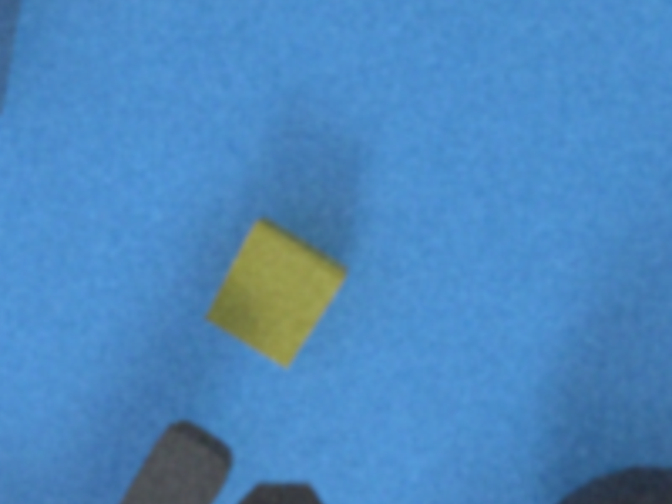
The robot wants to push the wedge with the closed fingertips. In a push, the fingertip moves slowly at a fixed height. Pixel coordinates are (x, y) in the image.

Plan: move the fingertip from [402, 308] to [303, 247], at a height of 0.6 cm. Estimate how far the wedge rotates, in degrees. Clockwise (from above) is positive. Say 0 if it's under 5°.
-39
